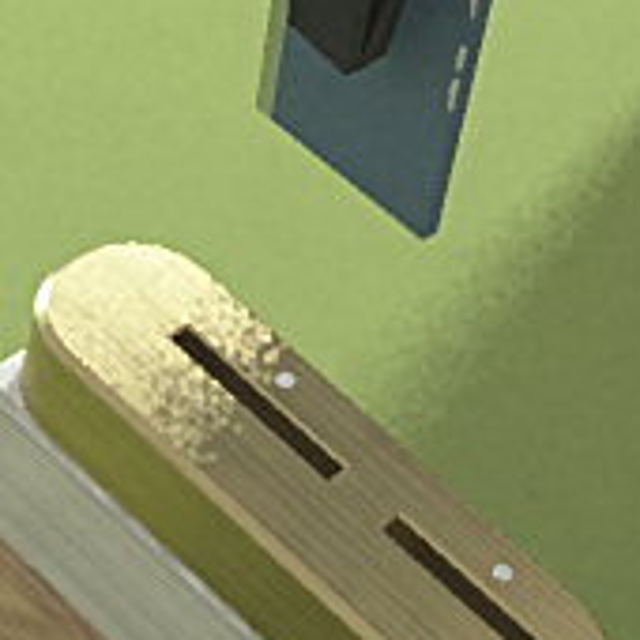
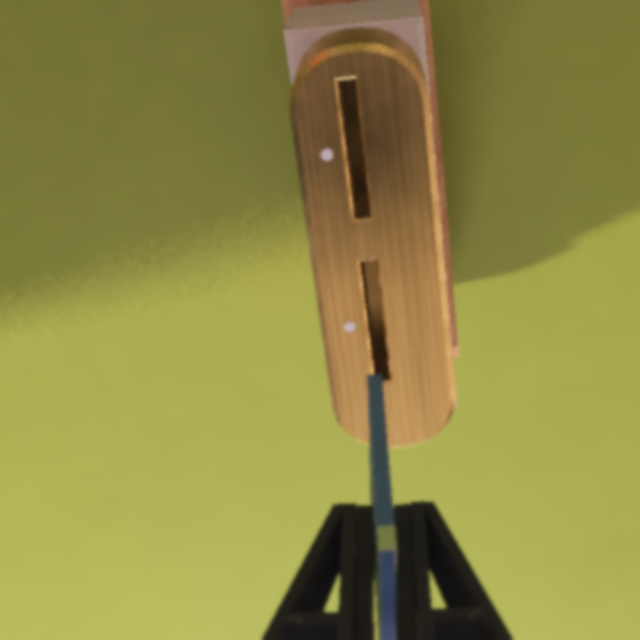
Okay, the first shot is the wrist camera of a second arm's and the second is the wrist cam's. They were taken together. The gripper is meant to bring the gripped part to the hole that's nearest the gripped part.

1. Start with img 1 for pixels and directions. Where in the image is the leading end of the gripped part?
(344, 170)

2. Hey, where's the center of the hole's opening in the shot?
(257, 400)

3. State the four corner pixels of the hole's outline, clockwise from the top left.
(170, 336), (188, 325), (346, 466), (328, 478)

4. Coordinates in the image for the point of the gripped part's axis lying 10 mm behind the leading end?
(359, 89)

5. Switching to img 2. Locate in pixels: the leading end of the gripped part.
(375, 438)

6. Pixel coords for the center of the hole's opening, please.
(375, 323)

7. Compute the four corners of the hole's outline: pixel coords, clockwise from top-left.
(359, 262), (376, 260), (390, 381), (374, 383)

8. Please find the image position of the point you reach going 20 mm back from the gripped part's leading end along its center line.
(382, 542)

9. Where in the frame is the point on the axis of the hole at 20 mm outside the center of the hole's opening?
(375, 382)

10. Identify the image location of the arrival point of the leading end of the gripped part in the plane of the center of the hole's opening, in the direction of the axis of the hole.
(375, 321)

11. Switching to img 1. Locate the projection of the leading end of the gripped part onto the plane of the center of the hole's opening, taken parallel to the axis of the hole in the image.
(259, 402)

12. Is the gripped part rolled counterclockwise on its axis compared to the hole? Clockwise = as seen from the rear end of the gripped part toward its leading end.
No

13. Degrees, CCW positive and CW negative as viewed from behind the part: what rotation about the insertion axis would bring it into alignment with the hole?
5°

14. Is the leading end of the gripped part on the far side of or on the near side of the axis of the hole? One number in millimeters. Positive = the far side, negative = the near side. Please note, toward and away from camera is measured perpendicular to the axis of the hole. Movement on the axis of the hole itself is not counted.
0
